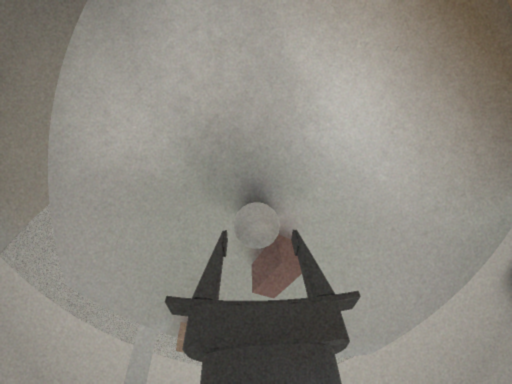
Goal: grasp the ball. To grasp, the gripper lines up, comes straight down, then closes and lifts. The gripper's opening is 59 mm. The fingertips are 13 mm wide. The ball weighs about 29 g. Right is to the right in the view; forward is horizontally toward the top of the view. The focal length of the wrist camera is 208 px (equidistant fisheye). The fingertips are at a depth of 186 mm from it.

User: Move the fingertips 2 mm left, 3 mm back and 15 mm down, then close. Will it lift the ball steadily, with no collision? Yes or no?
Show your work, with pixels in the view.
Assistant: Open fingertips: [226, 227] and [286, 227]
Their height above the table: 24 mm
Way in: clear.
The fingers overlap it by 21 mm from their tips.
Width at the pads: 44 mm
Once gripped, the pads press on it about 10° from head-on.
Weight: about 29 g
Center of mass: [256, 225], 1 mm horizontally from the middle of where it's gripped
The pads can hold that.
Answer: Yes
